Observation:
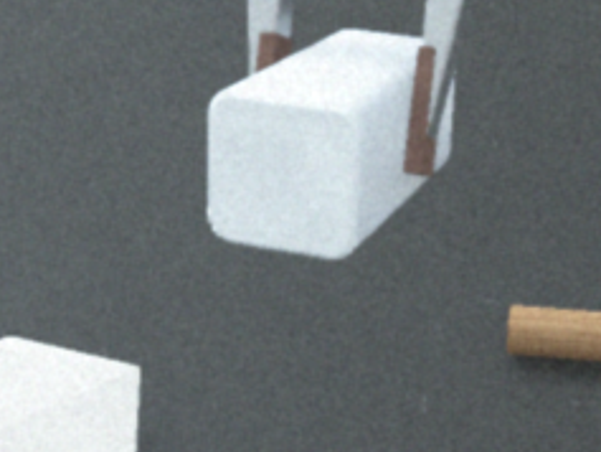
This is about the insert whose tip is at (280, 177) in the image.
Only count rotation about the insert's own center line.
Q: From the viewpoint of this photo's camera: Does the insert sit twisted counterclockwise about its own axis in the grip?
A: No
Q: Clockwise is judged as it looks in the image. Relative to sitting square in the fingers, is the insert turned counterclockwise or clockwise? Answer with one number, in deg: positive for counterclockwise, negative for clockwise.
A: -2.0
